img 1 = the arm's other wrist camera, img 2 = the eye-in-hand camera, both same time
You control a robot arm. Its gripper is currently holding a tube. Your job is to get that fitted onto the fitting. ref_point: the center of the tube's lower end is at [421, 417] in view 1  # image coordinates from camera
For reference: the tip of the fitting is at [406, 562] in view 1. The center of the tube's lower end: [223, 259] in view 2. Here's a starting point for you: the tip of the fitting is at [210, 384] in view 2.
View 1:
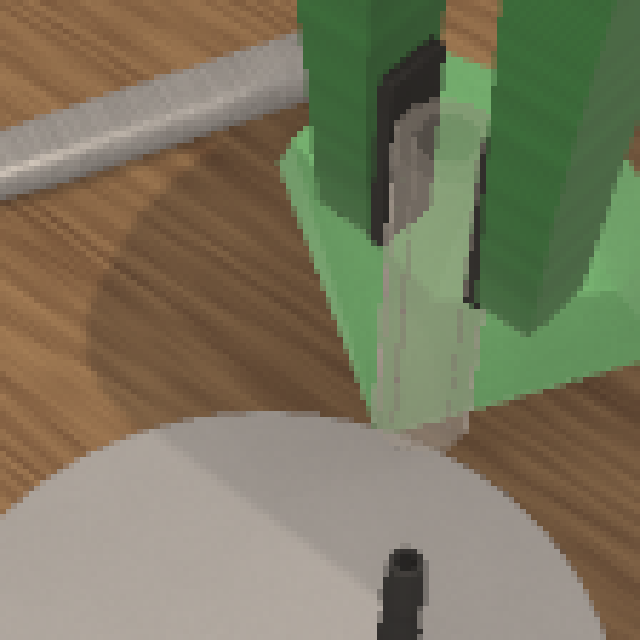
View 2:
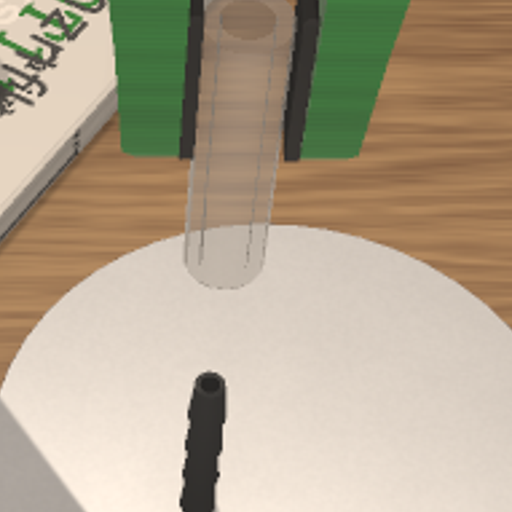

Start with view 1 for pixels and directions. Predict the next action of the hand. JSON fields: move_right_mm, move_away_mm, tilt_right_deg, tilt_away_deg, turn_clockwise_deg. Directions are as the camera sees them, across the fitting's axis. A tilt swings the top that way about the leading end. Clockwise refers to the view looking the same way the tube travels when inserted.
{"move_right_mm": 0.0, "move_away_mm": 0.0, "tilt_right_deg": 0, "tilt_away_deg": 0, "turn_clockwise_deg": 0}
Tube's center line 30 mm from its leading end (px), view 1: [448, 144]
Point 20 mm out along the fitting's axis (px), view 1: [420, 423]
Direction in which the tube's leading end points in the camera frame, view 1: [-0.01, 0.58, 0.81]
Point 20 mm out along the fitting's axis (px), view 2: [222, 264]
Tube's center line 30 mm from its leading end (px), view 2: [248, 24]
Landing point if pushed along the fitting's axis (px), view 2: [210, 384]
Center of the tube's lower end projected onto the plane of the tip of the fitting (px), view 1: [406, 562]
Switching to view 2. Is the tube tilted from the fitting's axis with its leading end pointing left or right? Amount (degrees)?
0°
